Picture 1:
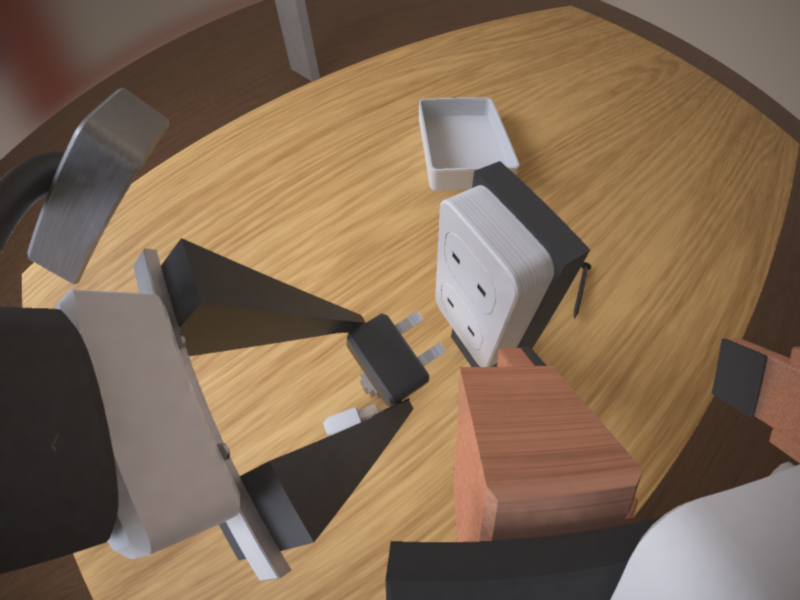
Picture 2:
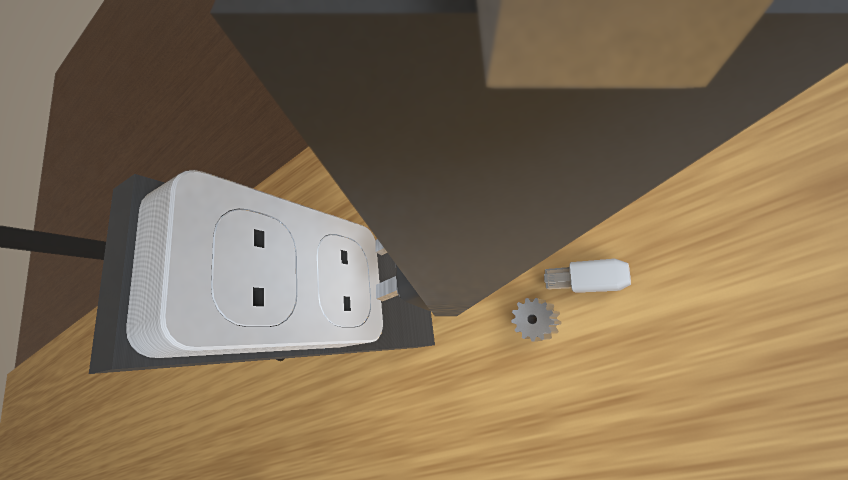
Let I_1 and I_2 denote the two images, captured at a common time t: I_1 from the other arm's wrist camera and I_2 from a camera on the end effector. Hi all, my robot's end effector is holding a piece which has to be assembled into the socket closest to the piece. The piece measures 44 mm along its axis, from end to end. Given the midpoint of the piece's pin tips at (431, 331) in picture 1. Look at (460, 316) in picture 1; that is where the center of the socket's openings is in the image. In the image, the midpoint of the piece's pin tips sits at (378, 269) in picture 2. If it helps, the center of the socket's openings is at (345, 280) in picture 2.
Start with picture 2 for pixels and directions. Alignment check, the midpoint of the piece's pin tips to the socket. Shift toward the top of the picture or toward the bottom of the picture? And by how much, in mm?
down, 0.5 mm

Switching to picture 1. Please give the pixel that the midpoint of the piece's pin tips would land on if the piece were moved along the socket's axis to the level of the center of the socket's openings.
(460, 315)

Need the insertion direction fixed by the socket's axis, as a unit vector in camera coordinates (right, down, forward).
[0.87, -0.44, 0.21]

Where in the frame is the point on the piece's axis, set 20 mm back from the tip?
(402, 350)

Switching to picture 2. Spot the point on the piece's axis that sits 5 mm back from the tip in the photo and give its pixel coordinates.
(386, 266)

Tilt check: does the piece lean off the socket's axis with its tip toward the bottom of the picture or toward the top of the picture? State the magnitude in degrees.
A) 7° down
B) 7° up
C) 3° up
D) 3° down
A

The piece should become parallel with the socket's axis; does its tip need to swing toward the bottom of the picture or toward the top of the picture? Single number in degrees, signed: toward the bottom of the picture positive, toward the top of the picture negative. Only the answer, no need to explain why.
-7

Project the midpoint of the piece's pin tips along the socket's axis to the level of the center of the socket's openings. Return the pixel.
(343, 279)

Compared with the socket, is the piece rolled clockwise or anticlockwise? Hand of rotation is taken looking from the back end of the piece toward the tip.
clockwise

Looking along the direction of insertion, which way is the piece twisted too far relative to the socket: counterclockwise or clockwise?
clockwise

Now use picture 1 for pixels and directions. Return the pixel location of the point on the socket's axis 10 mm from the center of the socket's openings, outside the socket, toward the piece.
(446, 324)

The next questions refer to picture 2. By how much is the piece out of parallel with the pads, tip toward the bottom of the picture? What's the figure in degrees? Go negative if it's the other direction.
5

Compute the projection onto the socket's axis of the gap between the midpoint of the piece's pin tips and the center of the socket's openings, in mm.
20.5 mm

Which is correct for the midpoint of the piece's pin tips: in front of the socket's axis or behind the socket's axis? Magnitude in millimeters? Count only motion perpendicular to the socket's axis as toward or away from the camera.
in front, 1.6 mm

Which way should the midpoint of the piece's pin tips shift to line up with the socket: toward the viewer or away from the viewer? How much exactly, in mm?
away, 1.6 mm

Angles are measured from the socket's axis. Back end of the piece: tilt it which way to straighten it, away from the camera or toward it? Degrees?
Away from the camera, 2°

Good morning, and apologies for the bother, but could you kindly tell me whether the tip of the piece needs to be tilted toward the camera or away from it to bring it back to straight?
Toward

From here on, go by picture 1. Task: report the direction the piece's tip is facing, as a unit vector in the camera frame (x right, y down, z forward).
[0.81, -0.49, 0.32]

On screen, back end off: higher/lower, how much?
Lower, 5°

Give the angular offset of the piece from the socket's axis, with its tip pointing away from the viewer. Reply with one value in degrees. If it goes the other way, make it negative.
6

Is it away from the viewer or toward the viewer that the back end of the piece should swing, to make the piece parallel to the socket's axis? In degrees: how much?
away, 6°
